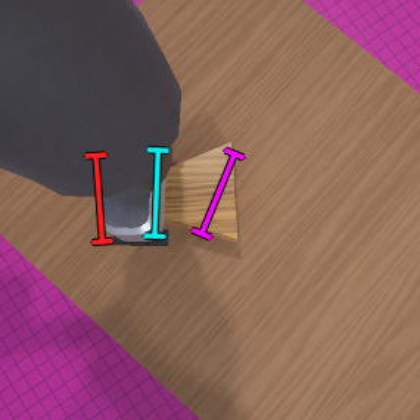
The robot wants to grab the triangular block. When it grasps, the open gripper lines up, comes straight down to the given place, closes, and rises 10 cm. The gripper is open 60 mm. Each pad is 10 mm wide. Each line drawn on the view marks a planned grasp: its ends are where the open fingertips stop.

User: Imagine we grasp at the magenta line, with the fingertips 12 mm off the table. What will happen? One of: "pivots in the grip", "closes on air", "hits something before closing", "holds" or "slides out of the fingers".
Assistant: hits something before closing
